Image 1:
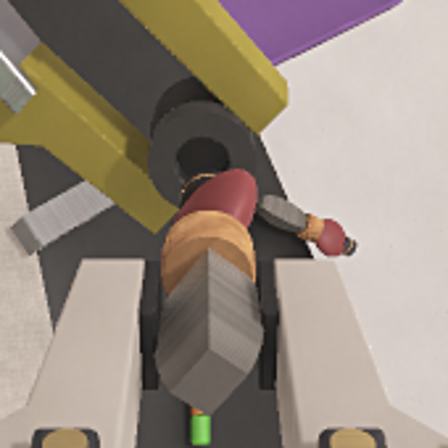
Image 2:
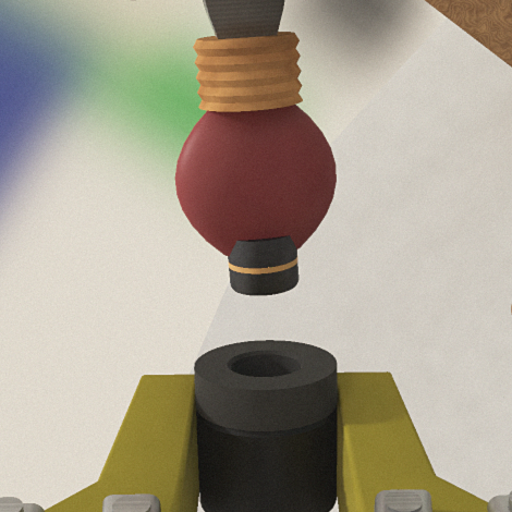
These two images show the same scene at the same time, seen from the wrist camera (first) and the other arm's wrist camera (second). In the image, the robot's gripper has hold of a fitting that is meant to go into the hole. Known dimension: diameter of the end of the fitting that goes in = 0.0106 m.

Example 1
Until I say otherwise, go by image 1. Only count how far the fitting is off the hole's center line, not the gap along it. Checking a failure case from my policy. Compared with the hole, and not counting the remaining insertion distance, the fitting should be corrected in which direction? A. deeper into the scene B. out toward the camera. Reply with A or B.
B
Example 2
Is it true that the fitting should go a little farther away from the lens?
No
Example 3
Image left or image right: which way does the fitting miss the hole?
Image right
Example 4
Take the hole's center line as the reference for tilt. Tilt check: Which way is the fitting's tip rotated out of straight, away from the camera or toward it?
The tip is rotated 5° away from the camera.
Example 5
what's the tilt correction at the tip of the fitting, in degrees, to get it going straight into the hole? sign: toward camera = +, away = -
+5°
